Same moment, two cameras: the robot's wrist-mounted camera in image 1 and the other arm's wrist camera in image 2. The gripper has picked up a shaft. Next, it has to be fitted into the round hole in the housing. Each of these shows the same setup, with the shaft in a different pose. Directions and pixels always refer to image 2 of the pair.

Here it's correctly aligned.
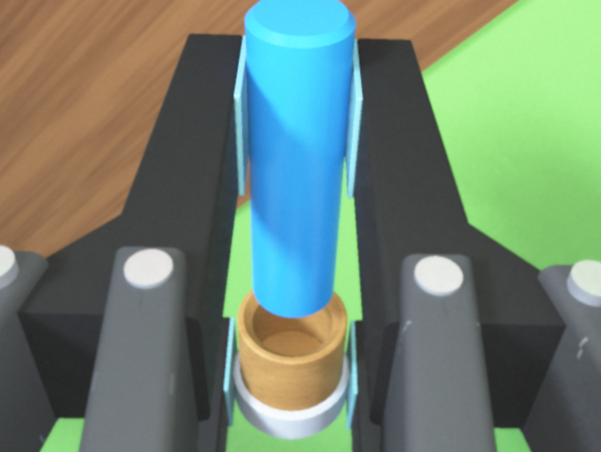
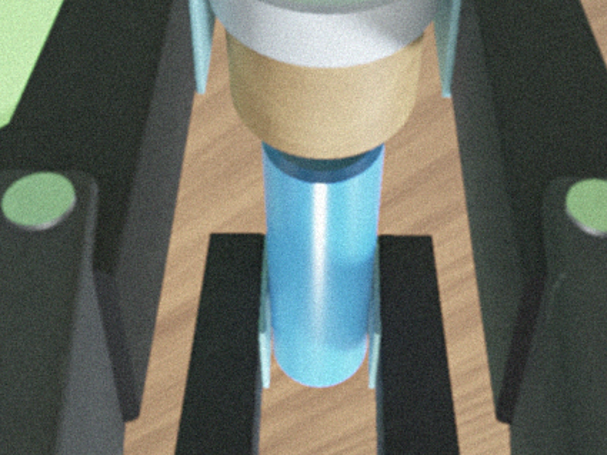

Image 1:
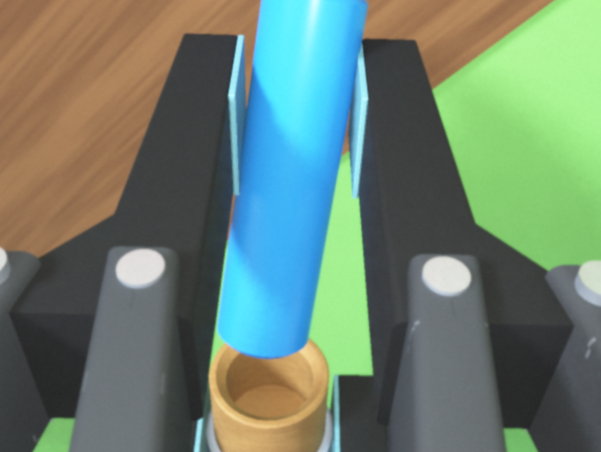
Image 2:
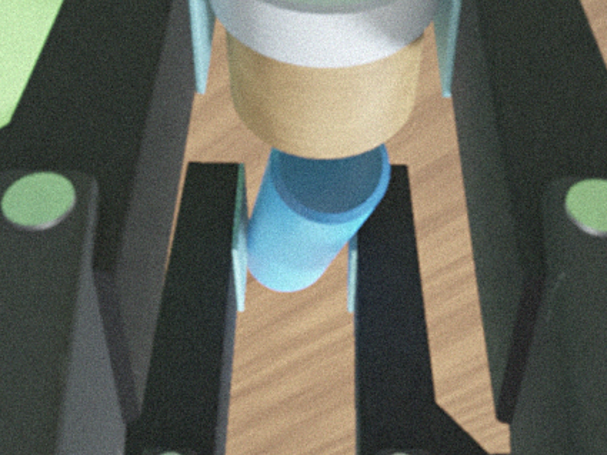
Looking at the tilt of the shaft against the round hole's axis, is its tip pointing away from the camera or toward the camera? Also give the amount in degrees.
toward, 21°
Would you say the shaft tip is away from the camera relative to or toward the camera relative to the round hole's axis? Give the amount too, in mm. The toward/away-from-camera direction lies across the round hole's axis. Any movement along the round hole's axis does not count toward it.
toward, 1.9 mm
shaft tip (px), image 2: (331, 161)
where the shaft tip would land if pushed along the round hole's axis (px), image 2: (333, 97)

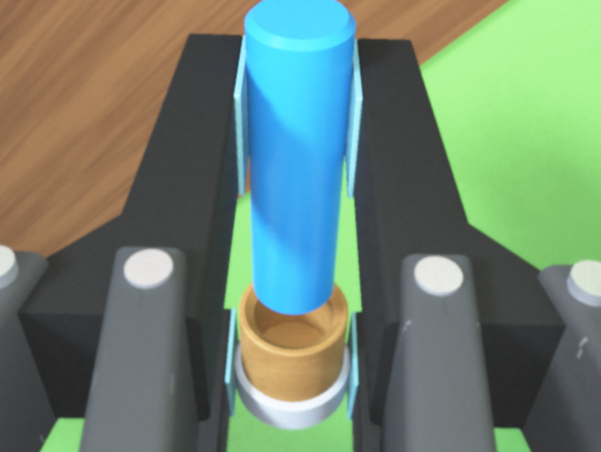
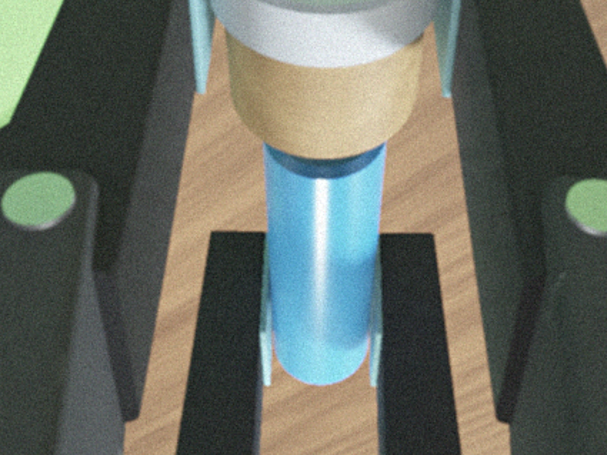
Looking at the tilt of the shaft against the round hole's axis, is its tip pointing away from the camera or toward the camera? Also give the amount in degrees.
0°
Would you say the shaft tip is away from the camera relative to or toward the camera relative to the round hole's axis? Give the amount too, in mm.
toward, 0.1 mm
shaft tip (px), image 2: (324, 123)
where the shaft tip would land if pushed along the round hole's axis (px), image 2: (325, 86)

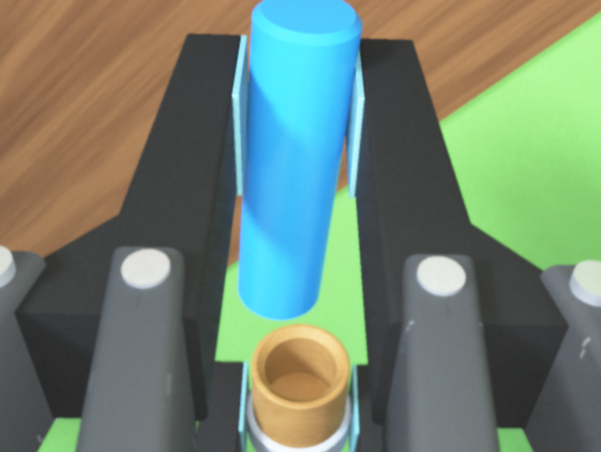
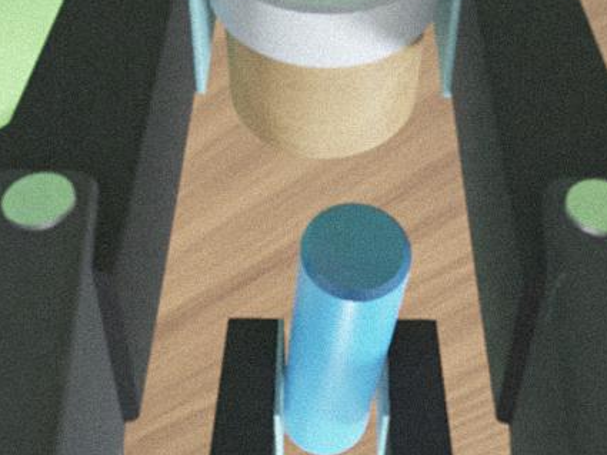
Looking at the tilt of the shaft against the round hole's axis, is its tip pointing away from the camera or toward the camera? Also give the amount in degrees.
toward, 1°
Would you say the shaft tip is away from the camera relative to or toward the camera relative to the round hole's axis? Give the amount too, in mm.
toward, 4.1 mm
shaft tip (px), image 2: (356, 246)
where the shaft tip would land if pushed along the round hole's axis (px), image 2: (365, 113)

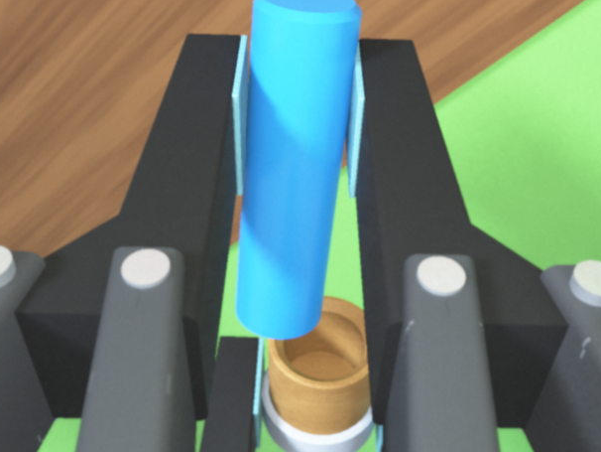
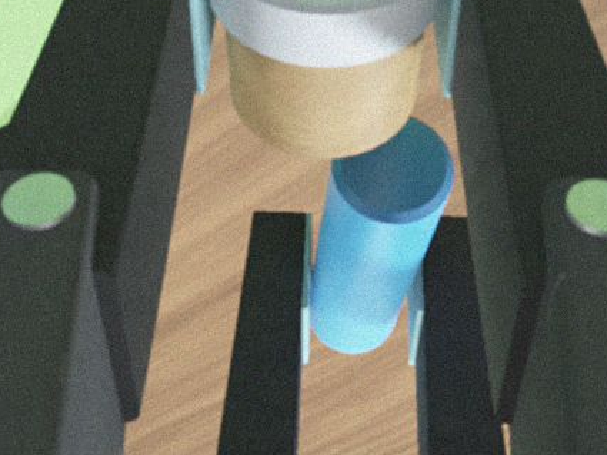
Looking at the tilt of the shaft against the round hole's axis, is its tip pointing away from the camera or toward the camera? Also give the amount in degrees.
toward, 10°
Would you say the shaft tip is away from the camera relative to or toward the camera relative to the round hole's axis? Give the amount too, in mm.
toward, 2.7 mm
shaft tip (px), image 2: (393, 162)
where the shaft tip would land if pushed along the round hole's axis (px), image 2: (399, 106)

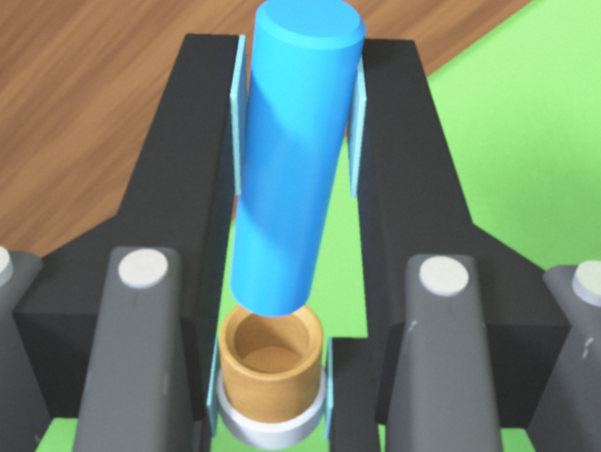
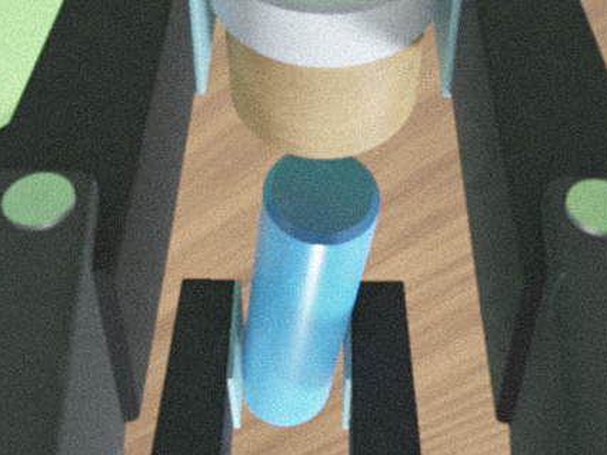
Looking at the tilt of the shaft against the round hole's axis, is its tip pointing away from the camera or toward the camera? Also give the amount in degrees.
0°
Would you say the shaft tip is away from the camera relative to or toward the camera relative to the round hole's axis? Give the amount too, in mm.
toward, 2.7 mm
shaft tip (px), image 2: (322, 189)
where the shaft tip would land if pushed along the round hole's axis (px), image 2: (324, 102)
